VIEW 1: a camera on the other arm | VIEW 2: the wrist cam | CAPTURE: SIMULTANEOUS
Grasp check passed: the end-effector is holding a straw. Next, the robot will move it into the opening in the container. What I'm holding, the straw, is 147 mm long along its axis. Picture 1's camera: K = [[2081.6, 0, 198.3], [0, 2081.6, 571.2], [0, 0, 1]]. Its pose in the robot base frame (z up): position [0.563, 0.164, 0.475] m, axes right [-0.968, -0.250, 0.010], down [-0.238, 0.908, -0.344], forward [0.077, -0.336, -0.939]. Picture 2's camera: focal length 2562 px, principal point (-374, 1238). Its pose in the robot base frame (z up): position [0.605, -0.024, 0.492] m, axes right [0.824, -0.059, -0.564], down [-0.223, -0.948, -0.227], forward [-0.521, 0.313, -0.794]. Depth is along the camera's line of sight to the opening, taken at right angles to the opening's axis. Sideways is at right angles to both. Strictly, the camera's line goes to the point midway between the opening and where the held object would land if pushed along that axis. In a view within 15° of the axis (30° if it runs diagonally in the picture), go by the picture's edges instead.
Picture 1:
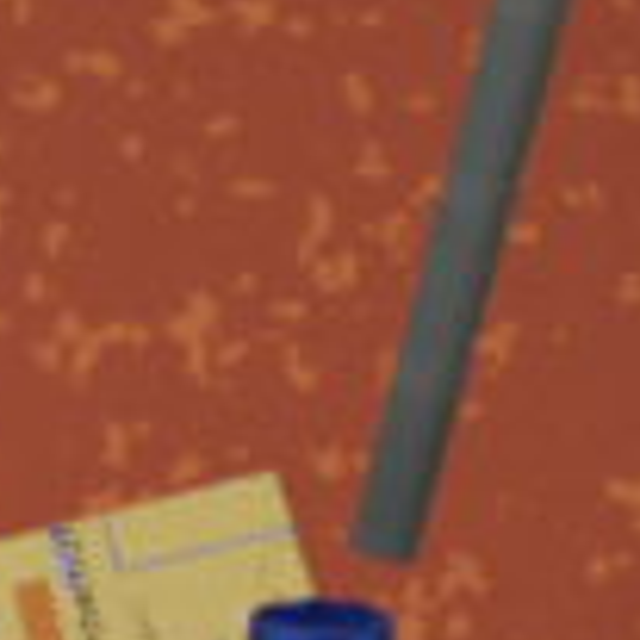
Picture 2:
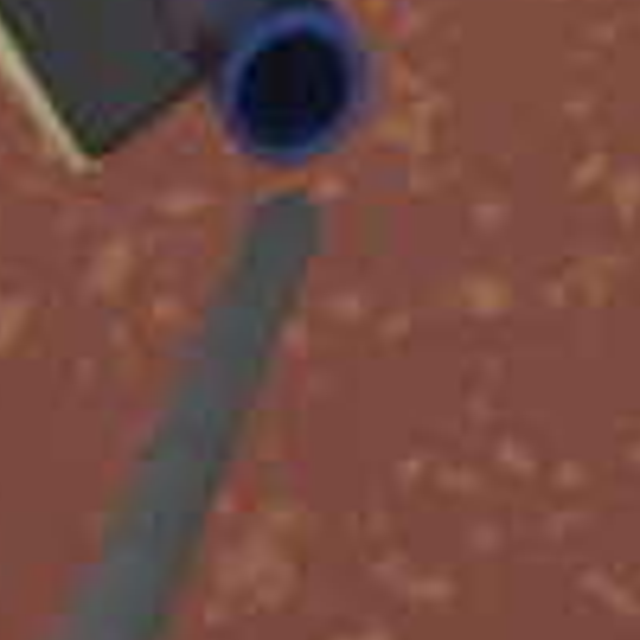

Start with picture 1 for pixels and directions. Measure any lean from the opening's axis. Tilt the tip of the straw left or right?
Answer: Right
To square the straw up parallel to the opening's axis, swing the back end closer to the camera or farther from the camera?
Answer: farther
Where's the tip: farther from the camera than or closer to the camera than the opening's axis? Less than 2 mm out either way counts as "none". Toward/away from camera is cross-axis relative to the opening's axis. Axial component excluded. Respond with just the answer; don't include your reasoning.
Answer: farther
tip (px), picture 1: (381, 550)
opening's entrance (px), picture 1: (319, 613)
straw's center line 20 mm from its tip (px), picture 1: (450, 297)
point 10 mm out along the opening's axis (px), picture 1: (320, 478)
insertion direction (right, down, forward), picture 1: [0.00, 0.98, 0.22]
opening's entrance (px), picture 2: (292, 90)
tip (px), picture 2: (285, 226)
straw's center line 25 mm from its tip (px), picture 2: (235, 340)
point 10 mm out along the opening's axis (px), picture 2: (310, 123)
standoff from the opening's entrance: 3.1 mm
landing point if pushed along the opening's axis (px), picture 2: (279, 214)
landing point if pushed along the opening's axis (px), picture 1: (381, 590)
